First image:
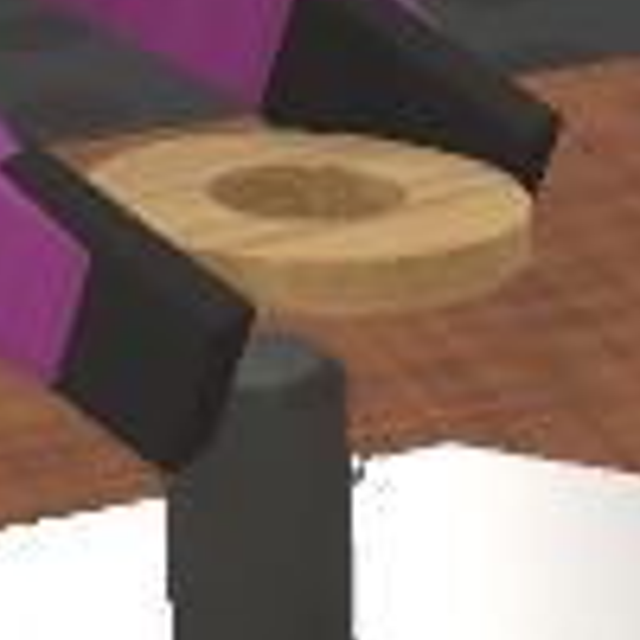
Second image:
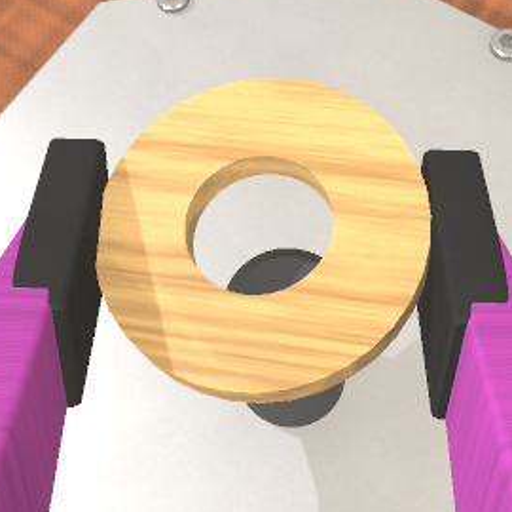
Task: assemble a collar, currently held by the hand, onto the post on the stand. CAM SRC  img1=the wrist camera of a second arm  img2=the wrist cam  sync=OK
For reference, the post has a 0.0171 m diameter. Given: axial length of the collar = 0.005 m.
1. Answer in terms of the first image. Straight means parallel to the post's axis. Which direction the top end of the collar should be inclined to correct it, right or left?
It should be inclined to the left.
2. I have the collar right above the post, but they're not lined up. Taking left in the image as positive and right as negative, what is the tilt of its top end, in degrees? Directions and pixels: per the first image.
-4°
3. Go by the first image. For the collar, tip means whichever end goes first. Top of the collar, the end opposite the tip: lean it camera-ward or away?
Camera-ward
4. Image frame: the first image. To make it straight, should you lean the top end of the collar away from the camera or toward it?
toward
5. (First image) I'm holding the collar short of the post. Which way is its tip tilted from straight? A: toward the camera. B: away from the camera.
A
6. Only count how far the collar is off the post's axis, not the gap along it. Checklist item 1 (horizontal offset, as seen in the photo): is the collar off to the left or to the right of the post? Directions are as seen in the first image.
Right
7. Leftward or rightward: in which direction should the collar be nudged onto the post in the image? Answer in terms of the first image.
Leftward
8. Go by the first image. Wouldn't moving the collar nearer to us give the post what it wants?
No
